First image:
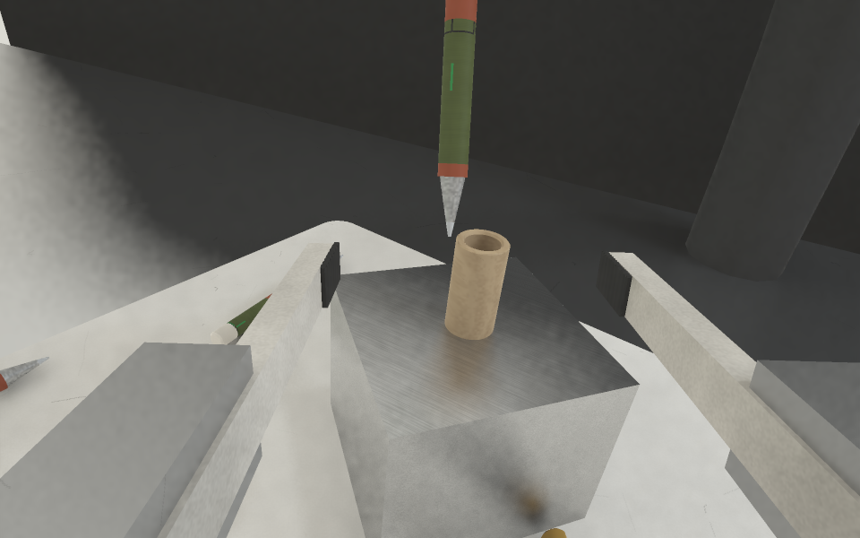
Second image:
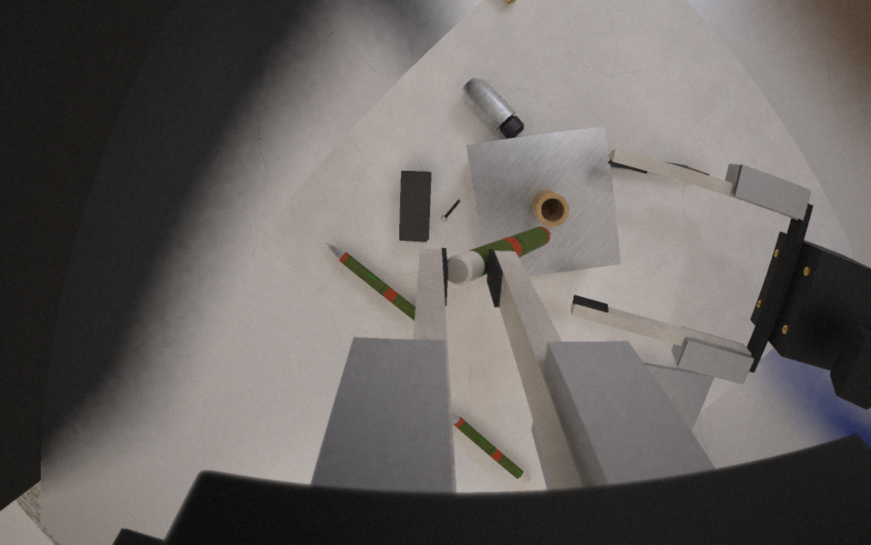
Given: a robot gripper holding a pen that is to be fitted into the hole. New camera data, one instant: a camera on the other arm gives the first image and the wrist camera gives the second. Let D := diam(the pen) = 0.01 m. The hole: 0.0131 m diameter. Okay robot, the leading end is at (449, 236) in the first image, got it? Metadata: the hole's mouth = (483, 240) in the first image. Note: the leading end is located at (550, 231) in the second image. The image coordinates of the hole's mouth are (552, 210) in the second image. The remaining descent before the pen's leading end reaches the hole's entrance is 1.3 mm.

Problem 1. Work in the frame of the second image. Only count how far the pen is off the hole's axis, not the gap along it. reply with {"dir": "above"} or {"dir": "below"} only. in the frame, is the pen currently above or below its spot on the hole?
{"dir": "below"}

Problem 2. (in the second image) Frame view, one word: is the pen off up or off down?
down

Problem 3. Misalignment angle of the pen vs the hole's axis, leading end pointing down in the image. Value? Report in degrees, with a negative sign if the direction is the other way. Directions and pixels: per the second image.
1

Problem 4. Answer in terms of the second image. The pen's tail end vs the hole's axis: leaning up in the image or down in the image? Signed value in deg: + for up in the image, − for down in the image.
1

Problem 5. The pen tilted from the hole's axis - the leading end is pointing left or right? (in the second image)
right

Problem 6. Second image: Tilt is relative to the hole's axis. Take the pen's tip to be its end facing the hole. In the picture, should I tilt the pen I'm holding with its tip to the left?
Yes

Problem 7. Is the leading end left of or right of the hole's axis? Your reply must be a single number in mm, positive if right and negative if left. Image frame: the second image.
-1
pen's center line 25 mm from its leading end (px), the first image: (453, 162)
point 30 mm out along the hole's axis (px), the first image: (497, 157)
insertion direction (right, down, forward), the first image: [-0.10, 0.86, 0.51]
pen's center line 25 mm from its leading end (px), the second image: (538, 237)
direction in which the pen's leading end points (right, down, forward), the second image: [0.49, -0.18, 0.85]
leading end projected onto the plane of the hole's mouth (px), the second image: (550, 231)
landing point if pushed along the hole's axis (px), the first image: (449, 239)

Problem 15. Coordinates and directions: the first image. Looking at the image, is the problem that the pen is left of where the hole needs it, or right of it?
It's left of it.
